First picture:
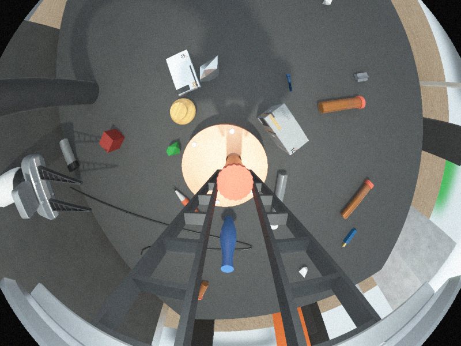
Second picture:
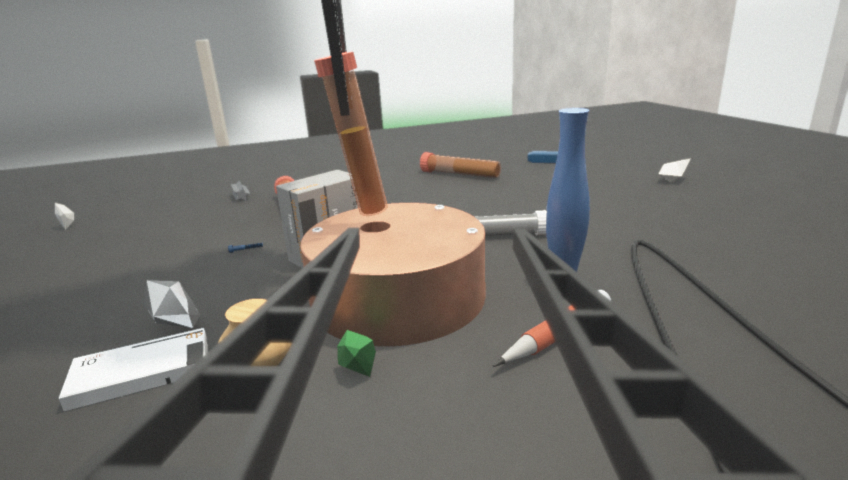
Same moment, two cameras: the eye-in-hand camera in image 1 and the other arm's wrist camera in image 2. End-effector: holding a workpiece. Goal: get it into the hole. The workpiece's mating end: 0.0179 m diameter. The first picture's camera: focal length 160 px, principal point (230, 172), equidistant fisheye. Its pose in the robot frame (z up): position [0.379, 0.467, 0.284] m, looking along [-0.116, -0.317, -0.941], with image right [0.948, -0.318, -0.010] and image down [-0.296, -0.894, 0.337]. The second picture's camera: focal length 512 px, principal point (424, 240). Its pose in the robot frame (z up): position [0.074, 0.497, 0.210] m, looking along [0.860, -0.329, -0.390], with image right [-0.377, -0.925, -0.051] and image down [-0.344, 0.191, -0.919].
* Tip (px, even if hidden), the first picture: (233, 162)
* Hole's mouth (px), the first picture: (233, 160)
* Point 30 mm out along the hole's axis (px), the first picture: (233, 168)
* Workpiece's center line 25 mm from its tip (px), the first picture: (233, 166)
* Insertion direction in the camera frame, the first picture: [0.01, -0.34, 0.94]
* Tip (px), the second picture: (374, 211)
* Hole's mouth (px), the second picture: (375, 226)
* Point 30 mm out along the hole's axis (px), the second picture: (371, 180)
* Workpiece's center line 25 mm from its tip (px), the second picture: (364, 172)
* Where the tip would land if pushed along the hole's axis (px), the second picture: (375, 226)
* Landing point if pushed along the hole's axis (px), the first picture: (233, 160)
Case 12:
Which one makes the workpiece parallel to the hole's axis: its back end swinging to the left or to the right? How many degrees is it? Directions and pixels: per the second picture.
9° right
